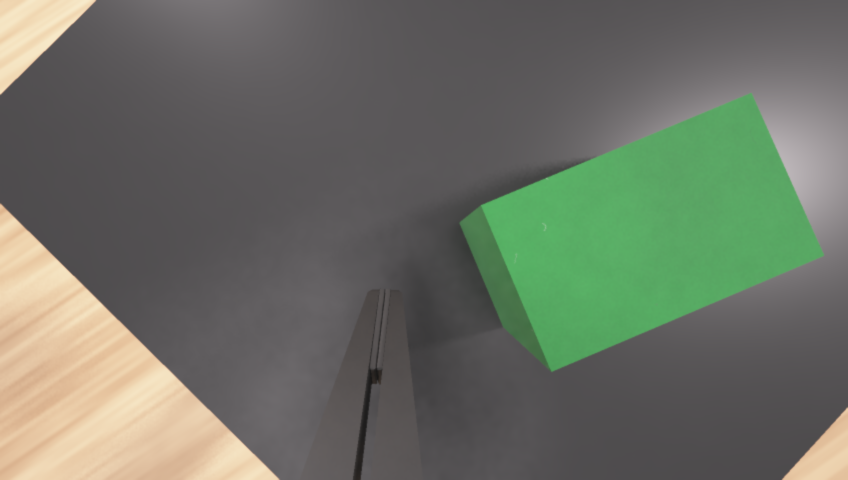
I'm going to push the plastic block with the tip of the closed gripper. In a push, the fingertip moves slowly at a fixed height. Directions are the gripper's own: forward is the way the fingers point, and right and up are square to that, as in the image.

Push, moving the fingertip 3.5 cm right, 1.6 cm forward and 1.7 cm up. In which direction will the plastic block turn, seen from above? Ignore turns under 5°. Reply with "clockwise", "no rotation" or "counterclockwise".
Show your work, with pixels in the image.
The push goes from [386, 296] to [508, 216].
In the image, it goes mostly right.
The center of mass is at [600, 235]. Projected to the push's height, it's at [627, 232].
The push's line passes above the center of mass.
Pushing right, above the center of mass, turns it clockwise.
Answer: clockwise
